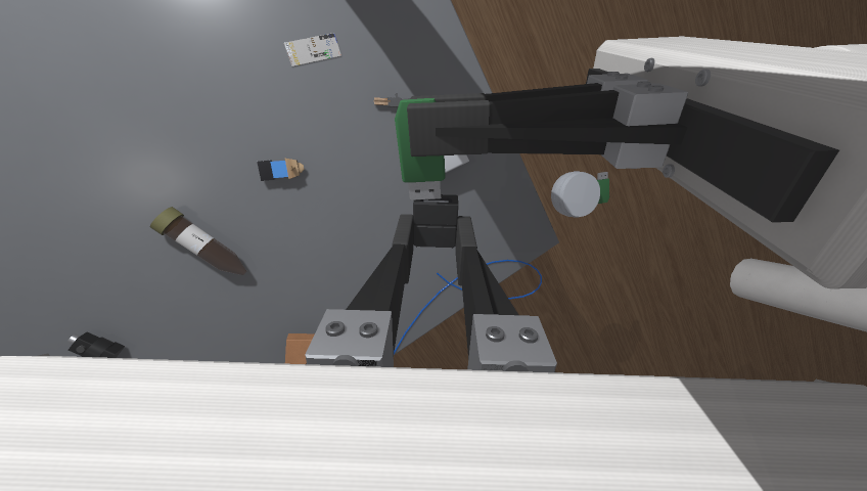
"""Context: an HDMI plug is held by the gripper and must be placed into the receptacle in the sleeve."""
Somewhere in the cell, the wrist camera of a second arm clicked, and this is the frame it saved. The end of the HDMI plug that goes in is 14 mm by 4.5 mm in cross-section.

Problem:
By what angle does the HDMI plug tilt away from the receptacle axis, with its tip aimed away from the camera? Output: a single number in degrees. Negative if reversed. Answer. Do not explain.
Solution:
-1
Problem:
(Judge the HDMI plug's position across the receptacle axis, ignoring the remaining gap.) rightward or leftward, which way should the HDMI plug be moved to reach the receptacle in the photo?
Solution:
rightward
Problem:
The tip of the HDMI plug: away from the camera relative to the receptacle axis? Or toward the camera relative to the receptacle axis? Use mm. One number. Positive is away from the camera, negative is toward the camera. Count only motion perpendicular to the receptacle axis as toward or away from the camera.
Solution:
-0.4
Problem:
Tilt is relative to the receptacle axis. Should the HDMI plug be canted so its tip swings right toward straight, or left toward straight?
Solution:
Left
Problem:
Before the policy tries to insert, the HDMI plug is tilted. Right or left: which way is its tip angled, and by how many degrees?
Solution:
Right, 5 degrees
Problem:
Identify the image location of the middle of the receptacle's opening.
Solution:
[436, 199]
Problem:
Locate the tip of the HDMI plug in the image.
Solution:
[425, 197]
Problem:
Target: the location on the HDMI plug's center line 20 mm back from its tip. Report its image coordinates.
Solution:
[421, 154]
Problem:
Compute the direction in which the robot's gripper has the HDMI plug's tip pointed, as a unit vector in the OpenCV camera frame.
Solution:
[0.07, 0.84, 0.55]
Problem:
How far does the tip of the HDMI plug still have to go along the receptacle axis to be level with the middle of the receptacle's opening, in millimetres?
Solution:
1.1 mm
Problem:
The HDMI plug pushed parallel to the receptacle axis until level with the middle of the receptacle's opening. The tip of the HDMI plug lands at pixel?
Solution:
[425, 199]
